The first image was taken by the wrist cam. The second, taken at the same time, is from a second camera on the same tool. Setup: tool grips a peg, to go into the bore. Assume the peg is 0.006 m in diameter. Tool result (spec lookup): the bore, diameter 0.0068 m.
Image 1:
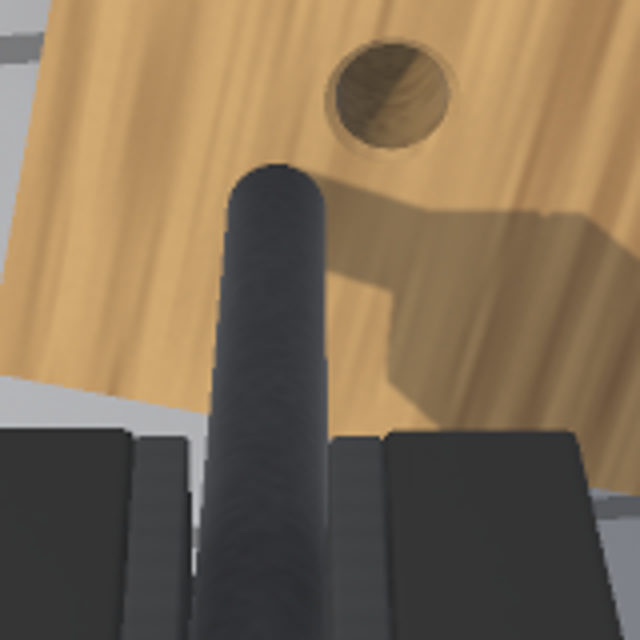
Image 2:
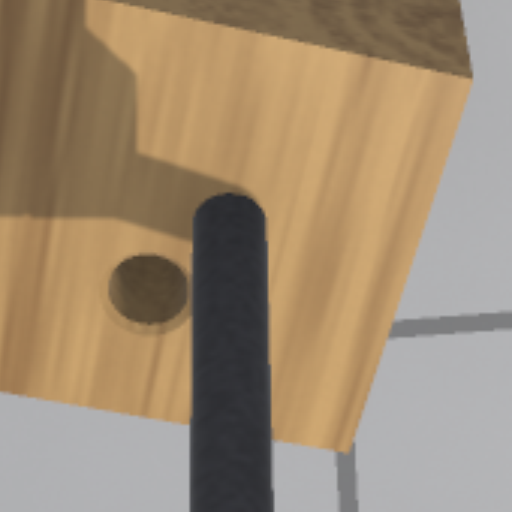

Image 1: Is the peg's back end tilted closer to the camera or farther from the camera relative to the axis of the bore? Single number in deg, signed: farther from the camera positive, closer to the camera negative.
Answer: -8.3

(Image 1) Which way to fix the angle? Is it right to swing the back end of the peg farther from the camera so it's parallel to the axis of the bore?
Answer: yes

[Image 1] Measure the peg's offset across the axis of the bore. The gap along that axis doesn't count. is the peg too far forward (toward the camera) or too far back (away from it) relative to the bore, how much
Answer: too far back, 6.7 mm

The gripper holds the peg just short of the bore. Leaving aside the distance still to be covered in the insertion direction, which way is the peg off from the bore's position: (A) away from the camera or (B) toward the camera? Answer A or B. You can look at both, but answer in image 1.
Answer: A

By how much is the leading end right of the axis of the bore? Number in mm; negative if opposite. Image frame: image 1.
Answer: -7.1

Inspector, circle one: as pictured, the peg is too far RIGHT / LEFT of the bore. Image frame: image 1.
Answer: Left
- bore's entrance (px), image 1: (392, 102)
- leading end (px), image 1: (276, 211)
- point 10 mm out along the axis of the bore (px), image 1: (397, 181)
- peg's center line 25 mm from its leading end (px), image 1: (269, 376)
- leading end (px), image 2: (229, 223)
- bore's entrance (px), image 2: (148, 294)
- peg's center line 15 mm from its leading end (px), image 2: (230, 357)
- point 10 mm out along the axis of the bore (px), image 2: (144, 366)
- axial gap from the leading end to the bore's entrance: 0.6 mm
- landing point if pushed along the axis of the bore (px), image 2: (229, 219)
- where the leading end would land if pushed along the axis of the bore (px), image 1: (276, 206)

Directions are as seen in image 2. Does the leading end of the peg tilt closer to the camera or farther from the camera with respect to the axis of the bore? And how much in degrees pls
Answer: 8.3 degrees closer

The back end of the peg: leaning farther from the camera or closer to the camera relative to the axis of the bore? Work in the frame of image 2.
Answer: farther
